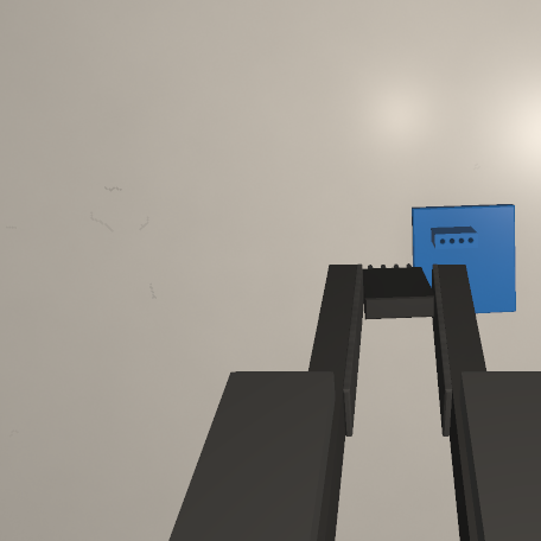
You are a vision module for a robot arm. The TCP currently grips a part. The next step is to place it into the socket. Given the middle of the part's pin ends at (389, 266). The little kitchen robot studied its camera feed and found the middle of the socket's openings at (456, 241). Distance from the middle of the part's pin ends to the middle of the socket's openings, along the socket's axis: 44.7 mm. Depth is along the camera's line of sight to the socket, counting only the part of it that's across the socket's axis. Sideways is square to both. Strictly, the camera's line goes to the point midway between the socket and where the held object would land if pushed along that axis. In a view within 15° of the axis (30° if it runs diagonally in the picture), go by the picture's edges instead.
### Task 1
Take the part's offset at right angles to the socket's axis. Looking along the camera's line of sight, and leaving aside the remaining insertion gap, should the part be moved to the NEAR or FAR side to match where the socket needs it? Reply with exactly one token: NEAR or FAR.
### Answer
FAR
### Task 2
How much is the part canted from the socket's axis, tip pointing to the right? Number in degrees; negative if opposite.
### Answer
-1.4
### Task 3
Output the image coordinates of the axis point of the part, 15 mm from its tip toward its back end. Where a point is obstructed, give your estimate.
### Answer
(394, 285)
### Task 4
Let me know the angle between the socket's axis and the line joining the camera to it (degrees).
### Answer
18.0°
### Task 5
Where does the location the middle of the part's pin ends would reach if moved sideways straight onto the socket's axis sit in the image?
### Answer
(487, 282)
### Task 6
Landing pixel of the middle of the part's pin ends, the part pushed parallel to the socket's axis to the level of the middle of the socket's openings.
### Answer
(383, 228)
